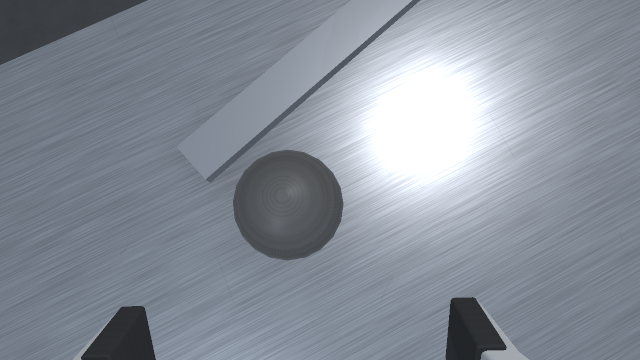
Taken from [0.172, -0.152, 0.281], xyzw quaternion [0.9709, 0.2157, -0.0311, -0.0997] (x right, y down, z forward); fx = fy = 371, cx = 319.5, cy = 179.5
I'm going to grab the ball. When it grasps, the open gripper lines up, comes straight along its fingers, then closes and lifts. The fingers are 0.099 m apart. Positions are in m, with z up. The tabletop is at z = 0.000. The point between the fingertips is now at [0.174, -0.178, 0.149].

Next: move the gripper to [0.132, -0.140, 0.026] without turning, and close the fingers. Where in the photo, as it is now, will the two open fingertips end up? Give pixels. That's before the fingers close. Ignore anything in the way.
[209, 220] and [352, 216]

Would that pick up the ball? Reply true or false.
true

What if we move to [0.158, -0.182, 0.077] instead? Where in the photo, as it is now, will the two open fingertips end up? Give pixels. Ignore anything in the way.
[184, 302] and [371, 297]

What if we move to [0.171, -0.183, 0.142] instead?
[147, 341] and [427, 334]

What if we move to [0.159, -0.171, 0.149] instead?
[123, 296] and [412, 288]

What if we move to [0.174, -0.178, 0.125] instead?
[180, 323] and [427, 317]
